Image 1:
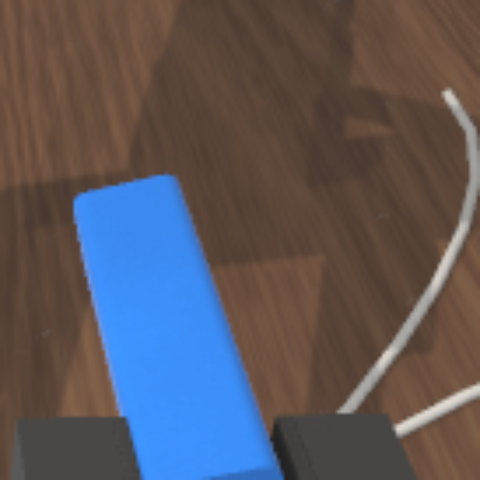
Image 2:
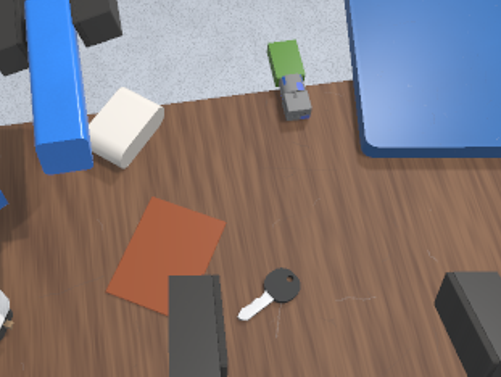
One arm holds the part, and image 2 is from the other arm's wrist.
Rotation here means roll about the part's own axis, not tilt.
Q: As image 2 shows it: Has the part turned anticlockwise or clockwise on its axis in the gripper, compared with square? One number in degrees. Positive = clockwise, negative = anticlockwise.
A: 15
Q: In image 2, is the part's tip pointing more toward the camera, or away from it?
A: toward
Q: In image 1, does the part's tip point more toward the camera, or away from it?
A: away
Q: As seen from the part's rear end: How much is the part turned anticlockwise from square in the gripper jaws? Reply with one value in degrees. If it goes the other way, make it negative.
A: 15
